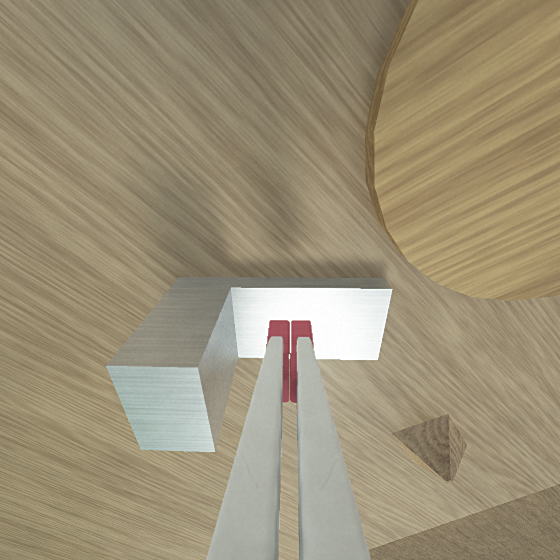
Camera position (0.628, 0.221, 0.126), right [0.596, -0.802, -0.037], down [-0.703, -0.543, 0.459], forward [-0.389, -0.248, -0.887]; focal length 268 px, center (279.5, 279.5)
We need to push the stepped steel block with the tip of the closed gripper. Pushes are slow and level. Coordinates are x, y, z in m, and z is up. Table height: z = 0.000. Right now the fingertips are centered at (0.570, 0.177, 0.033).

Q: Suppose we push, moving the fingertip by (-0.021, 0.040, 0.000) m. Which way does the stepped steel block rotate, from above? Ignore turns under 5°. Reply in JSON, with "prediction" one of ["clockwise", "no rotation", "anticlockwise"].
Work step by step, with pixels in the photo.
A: The push goes from (290, 330) to (185, 314).
In the photo, it goes mostly left.
The center of mass is at (234, 340). Projected to the push's height, it's at (230, 353).
The push's line passes above the center of mass.
Pushing left, above the center of mass, turns it counterclockwise.
Answer: {"prediction": "anticlockwise"}
